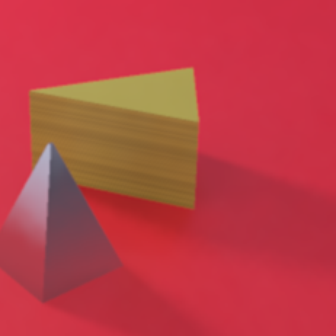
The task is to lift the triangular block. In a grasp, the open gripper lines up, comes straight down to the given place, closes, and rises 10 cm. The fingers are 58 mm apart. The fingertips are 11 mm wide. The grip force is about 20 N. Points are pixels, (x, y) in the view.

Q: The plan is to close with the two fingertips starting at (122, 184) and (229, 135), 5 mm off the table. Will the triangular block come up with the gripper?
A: No.
